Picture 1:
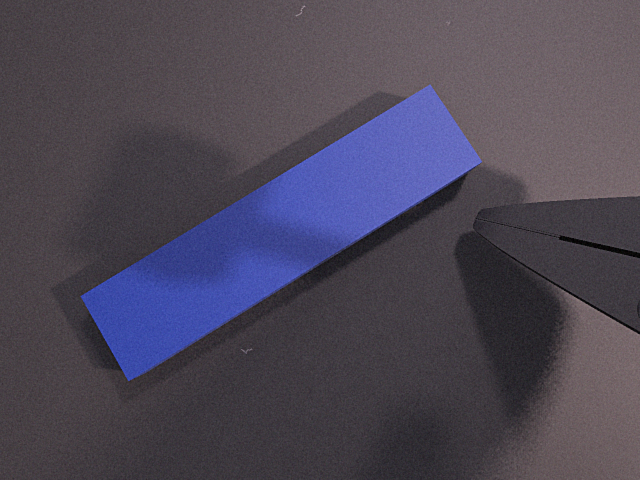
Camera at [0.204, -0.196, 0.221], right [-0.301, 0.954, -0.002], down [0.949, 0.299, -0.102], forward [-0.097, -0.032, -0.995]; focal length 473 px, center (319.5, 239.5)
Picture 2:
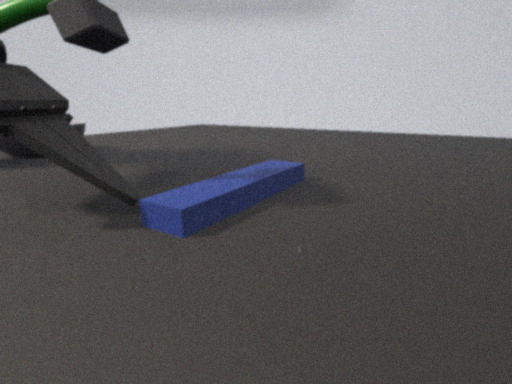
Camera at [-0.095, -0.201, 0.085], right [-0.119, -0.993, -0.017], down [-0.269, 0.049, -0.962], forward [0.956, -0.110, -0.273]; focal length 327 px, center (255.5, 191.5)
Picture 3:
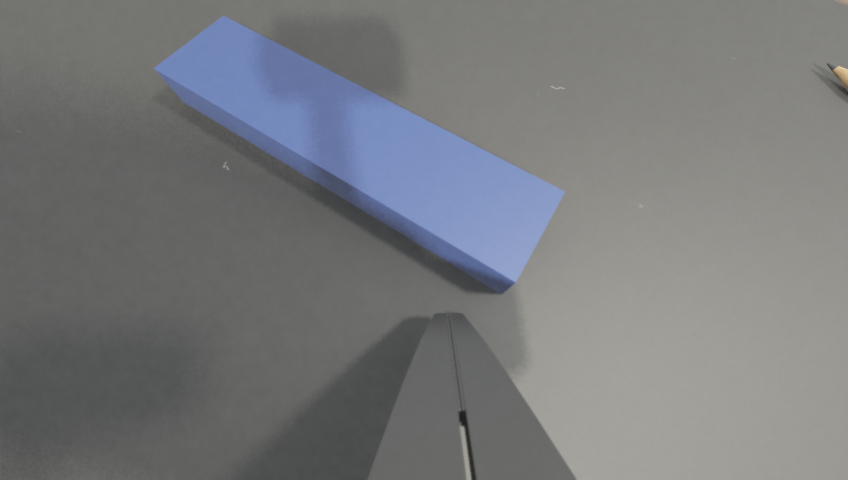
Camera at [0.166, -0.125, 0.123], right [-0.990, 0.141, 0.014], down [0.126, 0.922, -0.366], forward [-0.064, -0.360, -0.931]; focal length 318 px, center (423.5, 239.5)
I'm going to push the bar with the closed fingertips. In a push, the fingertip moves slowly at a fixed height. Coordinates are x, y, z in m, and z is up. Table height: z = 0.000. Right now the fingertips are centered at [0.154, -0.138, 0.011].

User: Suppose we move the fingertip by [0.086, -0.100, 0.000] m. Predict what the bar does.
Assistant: It slides along with almost no turn.
